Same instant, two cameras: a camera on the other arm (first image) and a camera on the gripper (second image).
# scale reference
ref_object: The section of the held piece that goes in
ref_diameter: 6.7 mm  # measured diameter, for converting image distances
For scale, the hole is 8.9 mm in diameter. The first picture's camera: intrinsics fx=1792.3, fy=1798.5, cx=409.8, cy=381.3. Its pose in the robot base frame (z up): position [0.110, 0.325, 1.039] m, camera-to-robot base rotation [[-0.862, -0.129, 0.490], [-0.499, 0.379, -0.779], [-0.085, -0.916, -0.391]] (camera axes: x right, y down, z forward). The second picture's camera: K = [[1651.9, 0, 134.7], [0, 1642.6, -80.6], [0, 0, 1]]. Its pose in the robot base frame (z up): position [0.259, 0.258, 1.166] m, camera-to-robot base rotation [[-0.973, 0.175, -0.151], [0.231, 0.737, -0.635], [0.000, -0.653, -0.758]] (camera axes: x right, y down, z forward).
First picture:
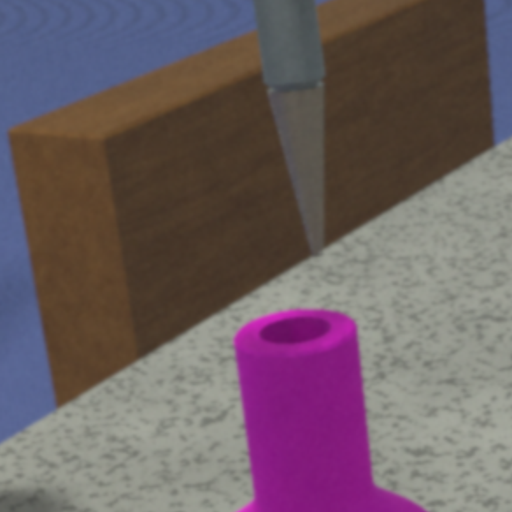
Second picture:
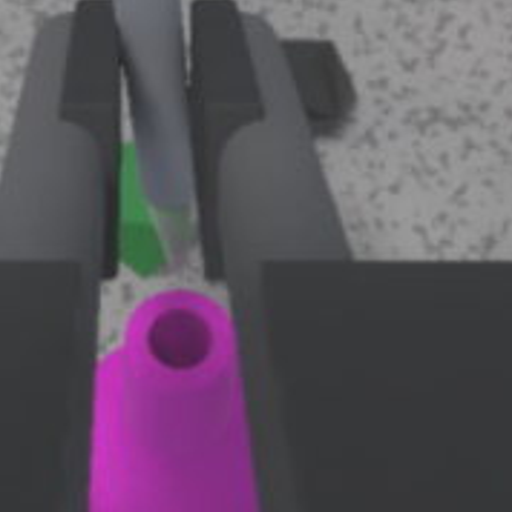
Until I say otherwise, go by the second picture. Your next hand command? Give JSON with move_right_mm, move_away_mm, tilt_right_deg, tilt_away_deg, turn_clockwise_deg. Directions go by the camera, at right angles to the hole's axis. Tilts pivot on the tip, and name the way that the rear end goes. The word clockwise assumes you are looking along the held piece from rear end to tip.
{"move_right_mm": 0.3, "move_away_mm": -5.1, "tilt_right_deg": 5, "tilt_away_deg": -2, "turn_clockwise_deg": 0}
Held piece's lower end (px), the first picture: (318, 255)
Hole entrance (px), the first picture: (295, 330)
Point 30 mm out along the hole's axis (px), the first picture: (266, 87)
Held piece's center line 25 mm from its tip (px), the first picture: (290, 48)
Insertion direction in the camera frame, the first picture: [0.09, 0.92, 0.39]
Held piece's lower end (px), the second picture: (180, 275)
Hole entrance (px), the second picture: (179, 338)
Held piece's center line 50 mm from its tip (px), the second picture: (151, 38)
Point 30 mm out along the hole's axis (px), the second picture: (185, 224)
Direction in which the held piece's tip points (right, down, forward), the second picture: [0.08, 0.68, 0.72]
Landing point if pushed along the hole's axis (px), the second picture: (179, 304)
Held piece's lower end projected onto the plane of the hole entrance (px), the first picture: (325, 316)
